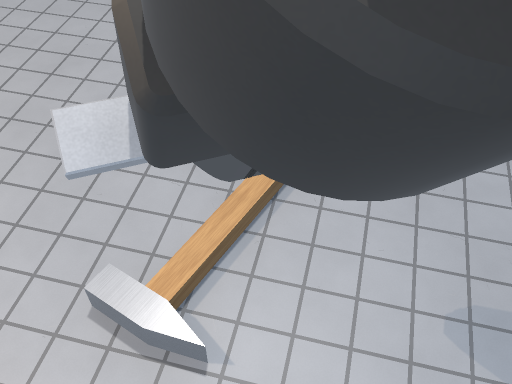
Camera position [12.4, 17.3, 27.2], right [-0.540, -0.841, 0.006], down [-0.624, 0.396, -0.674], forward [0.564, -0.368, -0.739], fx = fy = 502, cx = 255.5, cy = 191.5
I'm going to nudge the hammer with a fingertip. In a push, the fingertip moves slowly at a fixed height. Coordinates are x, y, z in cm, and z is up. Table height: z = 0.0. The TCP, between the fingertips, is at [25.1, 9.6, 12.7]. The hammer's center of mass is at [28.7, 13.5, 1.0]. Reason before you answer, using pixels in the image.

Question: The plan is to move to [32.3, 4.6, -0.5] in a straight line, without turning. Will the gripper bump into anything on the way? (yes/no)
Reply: Path of the gripper's tip: [243, 164] to [252, 209]
Height above the table: 12.7 cm to -0.5 cm
After 13.2 cm, a finger hits the hammer at [247, 212].
Answer: yes
